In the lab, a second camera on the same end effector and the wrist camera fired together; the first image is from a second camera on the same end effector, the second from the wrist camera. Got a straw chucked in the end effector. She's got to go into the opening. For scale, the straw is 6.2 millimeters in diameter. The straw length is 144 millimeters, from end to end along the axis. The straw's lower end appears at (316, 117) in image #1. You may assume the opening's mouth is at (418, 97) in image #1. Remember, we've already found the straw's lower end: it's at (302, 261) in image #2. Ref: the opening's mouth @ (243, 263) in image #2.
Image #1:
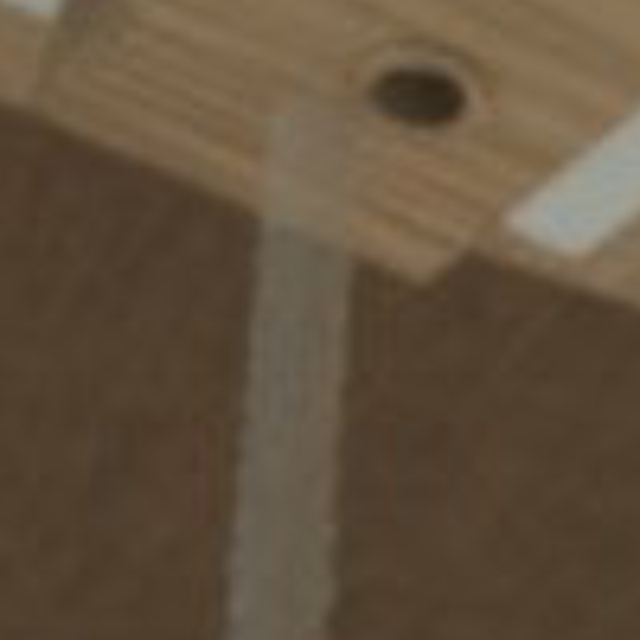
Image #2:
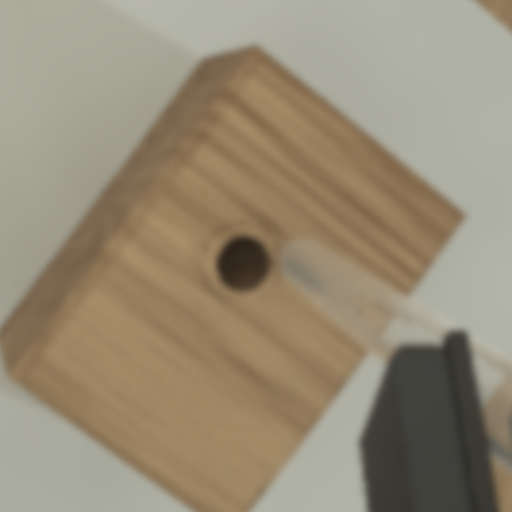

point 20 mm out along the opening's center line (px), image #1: (380, 326)
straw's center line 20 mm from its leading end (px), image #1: (297, 343)
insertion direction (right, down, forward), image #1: [0.06, -0.91, 0.41]
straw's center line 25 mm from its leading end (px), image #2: (340, 289)
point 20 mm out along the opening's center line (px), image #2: (281, 280)
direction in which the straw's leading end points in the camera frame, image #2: [0.00, -0.03, 1.00]
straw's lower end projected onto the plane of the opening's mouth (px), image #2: (298, 260)
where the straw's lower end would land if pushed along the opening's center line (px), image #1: (320, 97)

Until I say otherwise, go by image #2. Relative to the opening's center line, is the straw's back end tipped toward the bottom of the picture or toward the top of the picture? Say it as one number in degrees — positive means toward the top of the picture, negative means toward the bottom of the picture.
-1

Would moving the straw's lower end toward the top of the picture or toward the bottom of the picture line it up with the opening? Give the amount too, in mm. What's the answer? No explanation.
0.3 mm down

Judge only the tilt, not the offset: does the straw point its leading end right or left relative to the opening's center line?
right

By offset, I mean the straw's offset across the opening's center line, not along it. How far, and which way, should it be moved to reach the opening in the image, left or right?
7.3 mm left

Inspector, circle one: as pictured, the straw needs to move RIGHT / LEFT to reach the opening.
Left

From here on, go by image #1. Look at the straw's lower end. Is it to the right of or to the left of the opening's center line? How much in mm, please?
7.0 mm left
